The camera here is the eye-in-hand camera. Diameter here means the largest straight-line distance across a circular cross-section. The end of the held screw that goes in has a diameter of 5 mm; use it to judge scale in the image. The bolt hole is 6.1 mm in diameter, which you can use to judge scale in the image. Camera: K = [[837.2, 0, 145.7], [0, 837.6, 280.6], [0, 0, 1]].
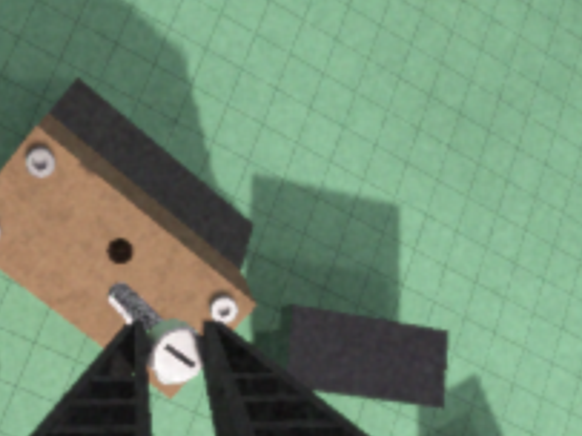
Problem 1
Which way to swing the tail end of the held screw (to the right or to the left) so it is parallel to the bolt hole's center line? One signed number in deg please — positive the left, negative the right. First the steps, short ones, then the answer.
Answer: Tip at (119, 293)
30 mm back along its center line: (168, 344)
If it were straight, that would be at (117, 349)
The difference has a component of 50.7 px to the right
At about 6.08 px/mm, that's 50.7 / 6.08 = 8.3 mm
Its tail end leans asin(8.3 / 30) = 16° that way, so its tip points to the left
=> +16

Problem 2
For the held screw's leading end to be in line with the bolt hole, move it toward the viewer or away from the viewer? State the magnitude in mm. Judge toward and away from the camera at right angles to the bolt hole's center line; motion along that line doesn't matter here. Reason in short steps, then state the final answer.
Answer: Tip at (119, 293), bolt hole at (120, 251)
Gap along the axis ≈ 24.3 mm
Pushed straight in, it lands at (120, 261)
Its miss has a component of 9.8 px away from the viewer
Scale that way ≈ 4.29 px/mm
Offset = 9.8 / 4.29 = 2.3 mm
=> 2.3 mm toward

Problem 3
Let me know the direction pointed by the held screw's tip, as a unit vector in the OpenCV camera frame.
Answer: [-0.30, -0.26, 0.92]
